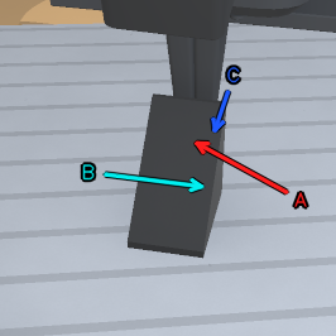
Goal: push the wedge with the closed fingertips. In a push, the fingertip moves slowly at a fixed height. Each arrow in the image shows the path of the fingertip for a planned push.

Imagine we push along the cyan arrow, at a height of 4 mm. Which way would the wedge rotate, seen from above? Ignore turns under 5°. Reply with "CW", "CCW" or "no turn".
CW
